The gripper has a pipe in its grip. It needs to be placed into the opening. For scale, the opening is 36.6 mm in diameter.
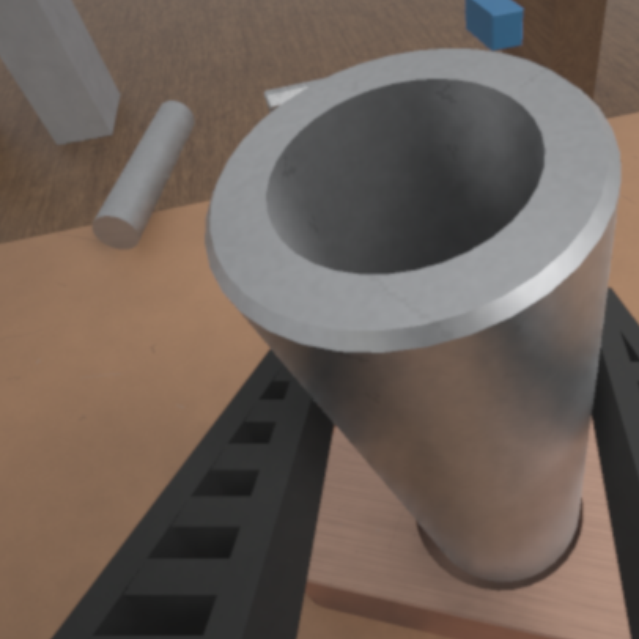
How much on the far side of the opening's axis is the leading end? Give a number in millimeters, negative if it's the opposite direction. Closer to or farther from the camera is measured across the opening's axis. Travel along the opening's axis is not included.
-1

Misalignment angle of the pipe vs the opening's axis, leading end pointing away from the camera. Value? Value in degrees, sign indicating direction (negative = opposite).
9

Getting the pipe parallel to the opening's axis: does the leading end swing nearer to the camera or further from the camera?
Nearer

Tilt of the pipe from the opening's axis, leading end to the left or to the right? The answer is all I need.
Right

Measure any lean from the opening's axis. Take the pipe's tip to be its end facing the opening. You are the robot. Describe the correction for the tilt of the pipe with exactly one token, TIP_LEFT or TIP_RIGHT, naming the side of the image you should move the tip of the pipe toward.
TIP_LEFT
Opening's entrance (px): (498, 503)
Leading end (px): (502, 500)
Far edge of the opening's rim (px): (500, 431)
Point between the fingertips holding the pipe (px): (463, 307)
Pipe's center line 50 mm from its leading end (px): (470, 393)
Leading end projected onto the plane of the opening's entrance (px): (501, 507)
